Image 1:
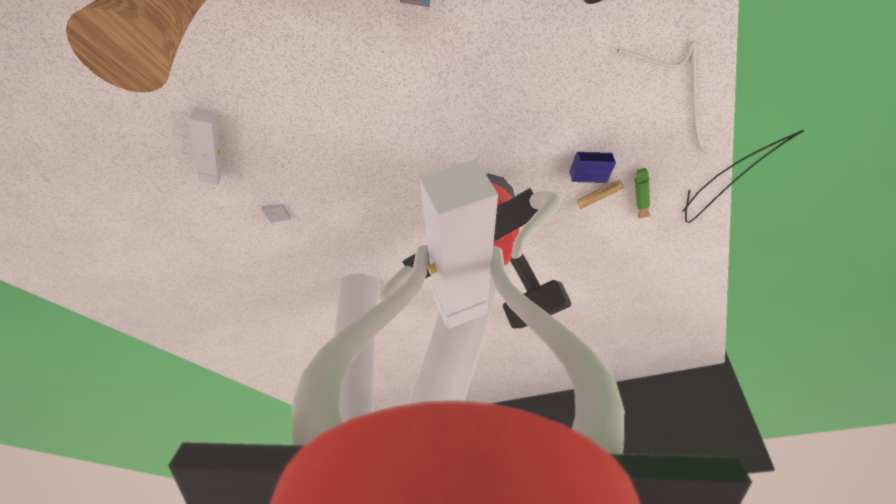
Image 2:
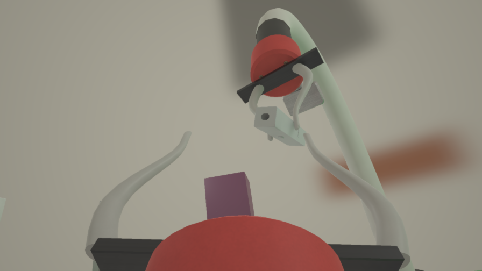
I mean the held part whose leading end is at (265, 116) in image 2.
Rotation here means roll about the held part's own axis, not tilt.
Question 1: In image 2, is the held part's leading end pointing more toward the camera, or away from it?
toward

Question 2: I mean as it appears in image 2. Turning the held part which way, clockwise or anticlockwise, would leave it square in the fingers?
anticlockwise

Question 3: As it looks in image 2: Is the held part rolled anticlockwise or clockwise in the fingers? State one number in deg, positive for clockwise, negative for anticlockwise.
24
